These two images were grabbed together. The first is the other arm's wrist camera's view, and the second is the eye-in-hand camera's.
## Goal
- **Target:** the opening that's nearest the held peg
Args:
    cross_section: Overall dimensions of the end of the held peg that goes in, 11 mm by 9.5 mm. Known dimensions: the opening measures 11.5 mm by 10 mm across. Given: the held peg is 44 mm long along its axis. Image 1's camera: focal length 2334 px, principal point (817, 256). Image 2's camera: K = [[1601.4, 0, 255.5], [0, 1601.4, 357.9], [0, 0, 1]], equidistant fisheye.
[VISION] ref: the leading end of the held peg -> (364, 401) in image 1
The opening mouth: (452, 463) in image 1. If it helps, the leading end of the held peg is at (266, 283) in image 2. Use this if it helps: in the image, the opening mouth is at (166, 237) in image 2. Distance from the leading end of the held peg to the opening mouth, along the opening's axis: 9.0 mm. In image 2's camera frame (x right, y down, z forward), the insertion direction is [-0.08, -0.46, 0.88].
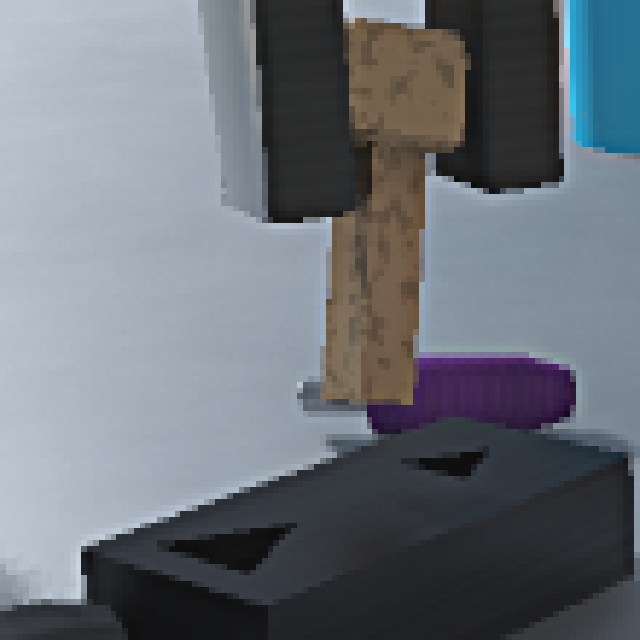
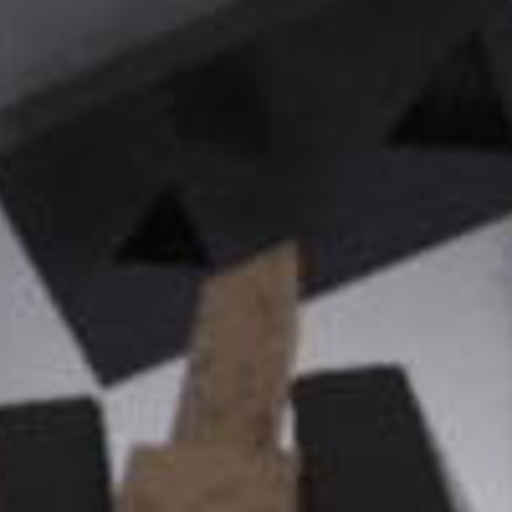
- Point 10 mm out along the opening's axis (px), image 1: (447, 383)
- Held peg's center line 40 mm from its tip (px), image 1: (383, 67)
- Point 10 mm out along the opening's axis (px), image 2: (169, 277)
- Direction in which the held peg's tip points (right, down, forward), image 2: [0.13, -0.66, 0.74]
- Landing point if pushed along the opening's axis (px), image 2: (259, 247)
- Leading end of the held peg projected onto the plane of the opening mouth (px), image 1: (369, 474)

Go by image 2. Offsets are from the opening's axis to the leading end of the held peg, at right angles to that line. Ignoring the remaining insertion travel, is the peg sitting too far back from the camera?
Yes.

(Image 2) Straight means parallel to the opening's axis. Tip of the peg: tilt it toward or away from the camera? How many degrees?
Away, 13°

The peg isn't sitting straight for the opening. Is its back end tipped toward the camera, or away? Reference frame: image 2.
Away

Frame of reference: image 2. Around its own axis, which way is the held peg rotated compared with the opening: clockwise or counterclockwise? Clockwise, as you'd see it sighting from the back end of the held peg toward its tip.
Clockwise

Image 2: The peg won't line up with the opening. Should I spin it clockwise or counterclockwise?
Spin it 19° counterclockwise.
